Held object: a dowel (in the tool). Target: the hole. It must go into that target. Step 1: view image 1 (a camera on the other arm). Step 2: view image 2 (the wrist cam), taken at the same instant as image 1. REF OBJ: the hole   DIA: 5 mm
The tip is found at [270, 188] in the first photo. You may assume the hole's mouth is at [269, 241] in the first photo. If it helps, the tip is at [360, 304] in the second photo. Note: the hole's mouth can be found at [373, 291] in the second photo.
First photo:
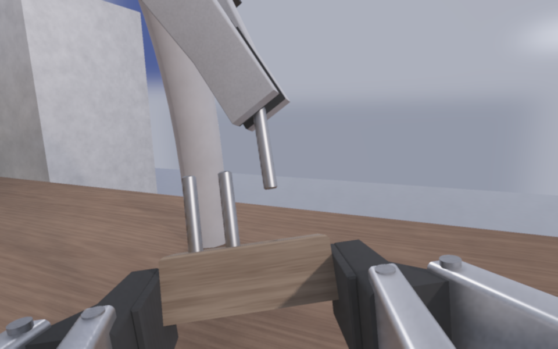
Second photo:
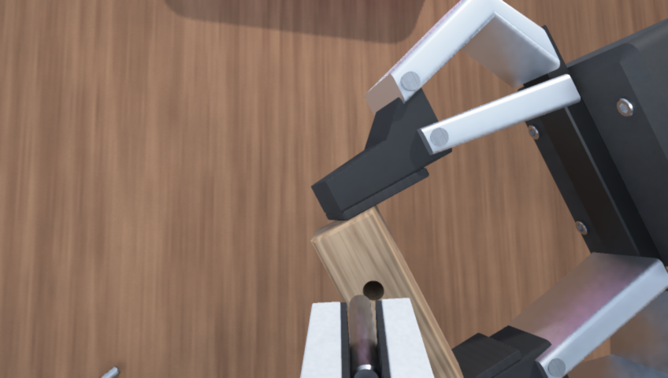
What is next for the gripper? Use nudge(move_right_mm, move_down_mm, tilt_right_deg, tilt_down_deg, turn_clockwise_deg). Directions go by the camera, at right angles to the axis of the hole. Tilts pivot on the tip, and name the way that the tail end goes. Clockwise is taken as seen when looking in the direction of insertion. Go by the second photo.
nudge(2.7, 1.4, -3, 0, 0)
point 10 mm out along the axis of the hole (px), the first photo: [265, 209]
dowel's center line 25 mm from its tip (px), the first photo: [259, 114]
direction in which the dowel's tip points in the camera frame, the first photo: [0.15, 0.98, -0.11]
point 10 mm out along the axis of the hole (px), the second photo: [373, 303]
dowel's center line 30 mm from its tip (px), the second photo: [364, 359]
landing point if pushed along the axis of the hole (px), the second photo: [361, 284]
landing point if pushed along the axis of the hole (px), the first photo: [277, 239]
